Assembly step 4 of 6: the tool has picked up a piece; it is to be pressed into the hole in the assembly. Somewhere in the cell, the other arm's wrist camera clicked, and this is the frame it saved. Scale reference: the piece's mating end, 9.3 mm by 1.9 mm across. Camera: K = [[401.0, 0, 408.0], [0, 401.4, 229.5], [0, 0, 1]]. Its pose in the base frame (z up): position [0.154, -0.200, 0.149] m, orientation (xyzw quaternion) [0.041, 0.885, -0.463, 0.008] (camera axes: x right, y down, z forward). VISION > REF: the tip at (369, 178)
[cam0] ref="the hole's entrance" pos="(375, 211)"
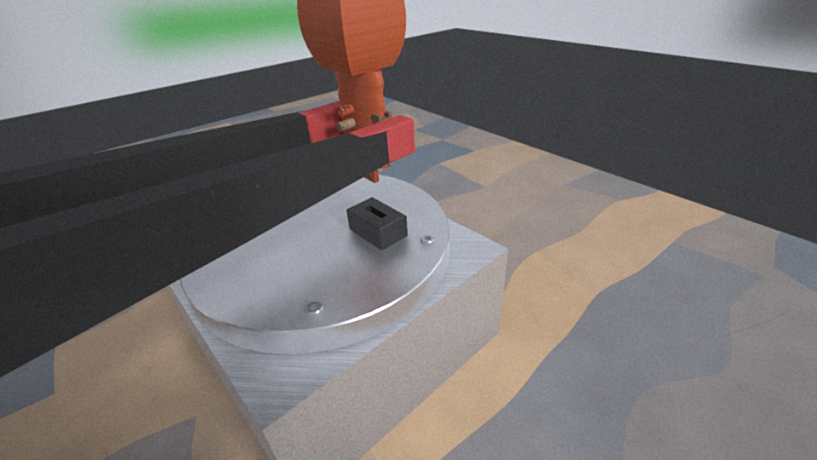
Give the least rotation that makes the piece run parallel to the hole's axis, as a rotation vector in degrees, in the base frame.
[1, 1, 0]
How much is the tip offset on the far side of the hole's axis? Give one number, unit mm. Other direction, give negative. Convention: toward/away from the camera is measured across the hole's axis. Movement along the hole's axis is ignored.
6.3
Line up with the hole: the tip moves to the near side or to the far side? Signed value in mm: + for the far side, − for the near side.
-6.3
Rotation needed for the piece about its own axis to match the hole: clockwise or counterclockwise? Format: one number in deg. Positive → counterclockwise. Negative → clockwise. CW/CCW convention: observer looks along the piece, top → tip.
0
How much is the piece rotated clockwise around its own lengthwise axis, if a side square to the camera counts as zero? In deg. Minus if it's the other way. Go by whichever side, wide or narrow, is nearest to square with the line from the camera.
-35
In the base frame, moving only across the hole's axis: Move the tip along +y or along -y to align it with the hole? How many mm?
+y, 6.3 mm
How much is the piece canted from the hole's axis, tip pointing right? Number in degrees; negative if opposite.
-1
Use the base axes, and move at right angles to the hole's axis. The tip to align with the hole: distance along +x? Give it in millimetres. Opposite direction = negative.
-1.3
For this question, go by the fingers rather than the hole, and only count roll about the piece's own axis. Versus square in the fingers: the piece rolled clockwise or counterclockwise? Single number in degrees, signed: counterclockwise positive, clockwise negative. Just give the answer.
0
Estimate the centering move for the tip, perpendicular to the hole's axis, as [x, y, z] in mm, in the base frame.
[-1.3, 6.3, 0.0]
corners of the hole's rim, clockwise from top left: (364, 208), (370, 205), (387, 215), (381, 218)
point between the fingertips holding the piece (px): (378, 123)
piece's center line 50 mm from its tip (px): (353, 30)
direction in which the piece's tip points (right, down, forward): [0.04, 0.81, 0.58]
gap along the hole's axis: 10.8 mm
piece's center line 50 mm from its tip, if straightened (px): (351, 30)
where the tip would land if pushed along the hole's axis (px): (372, 203)
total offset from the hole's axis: 6.4 mm
